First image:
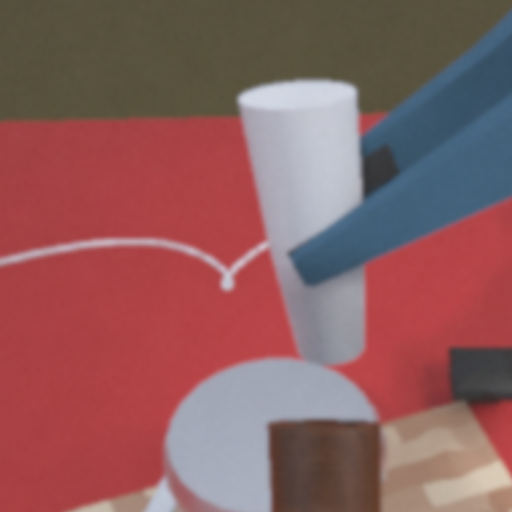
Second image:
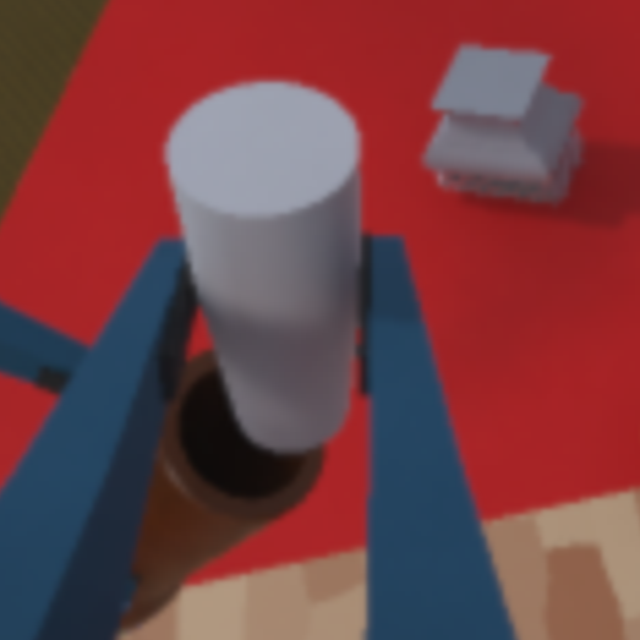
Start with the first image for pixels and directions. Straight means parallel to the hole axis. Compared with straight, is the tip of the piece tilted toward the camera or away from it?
The tip is tilted 31° away from the camera.

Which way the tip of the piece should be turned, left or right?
It should be turned to the left.

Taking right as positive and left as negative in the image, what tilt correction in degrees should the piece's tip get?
-6°

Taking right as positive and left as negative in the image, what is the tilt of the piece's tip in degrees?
6°

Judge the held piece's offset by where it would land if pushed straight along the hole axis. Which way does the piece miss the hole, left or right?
right

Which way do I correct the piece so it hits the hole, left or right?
left
